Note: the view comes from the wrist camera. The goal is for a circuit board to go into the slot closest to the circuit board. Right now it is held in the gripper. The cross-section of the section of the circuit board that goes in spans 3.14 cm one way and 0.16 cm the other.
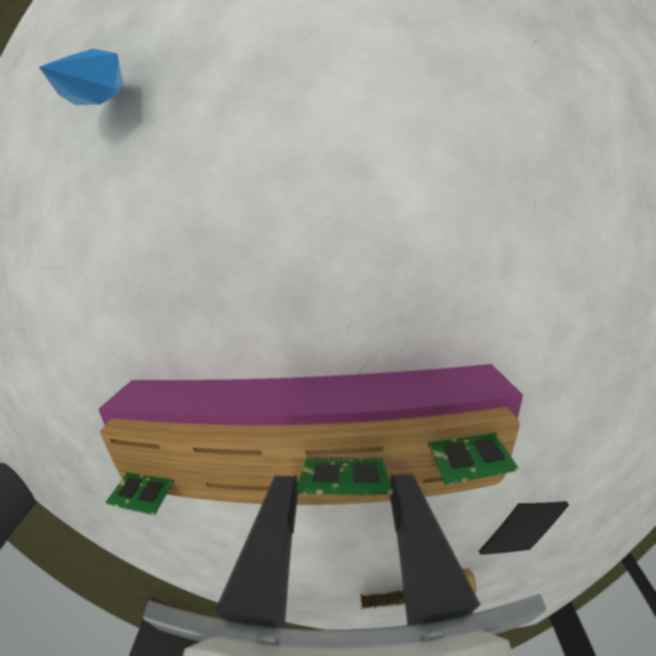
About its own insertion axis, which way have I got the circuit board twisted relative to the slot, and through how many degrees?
Clockwise, through 3 degrees.

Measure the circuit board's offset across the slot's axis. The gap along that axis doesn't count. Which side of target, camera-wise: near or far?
Far.

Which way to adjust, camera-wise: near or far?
Near.

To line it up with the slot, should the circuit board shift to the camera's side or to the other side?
the camera's side

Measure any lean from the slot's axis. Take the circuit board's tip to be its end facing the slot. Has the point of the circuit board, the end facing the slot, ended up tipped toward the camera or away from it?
Away from it

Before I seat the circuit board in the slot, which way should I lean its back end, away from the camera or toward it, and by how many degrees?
Away from the camera, by 19 degrees.
